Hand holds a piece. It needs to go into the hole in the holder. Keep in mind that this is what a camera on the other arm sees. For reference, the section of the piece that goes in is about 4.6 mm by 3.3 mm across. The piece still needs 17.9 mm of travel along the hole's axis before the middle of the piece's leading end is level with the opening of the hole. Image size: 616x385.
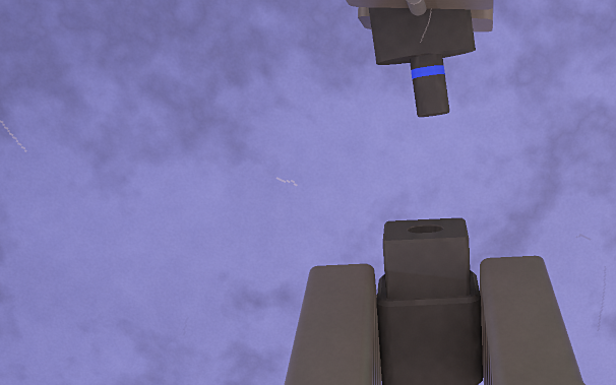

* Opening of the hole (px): (425, 228)
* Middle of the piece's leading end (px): (433, 114)
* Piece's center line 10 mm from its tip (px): (423, 42)
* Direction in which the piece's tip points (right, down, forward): [0.13, 0.99, 0.09]
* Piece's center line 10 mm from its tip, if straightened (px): (430, 41)
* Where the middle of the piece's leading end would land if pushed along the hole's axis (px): (438, 236)
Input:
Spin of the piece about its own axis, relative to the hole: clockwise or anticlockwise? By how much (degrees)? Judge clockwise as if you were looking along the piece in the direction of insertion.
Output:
Clockwise, 3.4°
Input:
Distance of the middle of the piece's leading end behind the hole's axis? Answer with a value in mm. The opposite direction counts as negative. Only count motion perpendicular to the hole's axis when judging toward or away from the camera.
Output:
-4
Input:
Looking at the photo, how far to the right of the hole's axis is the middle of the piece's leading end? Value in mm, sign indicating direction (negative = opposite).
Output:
2
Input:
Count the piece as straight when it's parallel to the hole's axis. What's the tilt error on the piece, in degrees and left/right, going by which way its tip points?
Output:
5.2° right
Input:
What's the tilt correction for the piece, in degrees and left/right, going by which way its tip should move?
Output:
5.2° left
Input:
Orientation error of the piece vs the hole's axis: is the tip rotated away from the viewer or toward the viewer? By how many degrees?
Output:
Toward, 15.7°
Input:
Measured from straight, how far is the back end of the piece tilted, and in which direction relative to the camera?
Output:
15.7°, away from the camera
